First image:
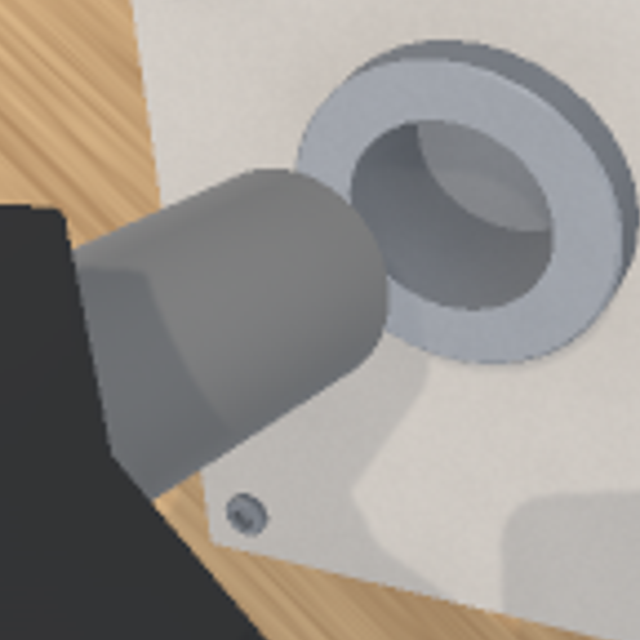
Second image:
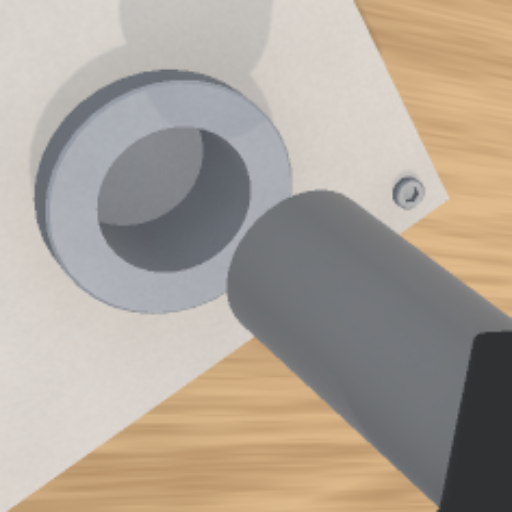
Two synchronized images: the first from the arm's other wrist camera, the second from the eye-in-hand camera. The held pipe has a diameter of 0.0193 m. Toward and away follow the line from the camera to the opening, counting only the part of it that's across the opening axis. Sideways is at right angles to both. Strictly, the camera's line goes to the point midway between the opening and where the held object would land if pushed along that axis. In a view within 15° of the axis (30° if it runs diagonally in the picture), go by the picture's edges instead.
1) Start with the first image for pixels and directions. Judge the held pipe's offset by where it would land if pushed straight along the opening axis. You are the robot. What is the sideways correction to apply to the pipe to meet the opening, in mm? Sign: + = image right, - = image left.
+7.0 mm

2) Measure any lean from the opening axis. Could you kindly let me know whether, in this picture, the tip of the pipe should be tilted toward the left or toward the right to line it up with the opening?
The tip should be tilted toward the left.

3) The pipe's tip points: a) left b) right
b

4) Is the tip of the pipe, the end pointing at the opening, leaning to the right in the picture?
Yes

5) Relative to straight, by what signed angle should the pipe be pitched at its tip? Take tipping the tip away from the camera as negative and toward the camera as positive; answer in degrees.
+5°

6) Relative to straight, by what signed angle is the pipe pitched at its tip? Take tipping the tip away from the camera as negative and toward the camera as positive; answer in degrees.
-5°

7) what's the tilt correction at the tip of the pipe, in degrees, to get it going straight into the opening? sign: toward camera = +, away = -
+5°
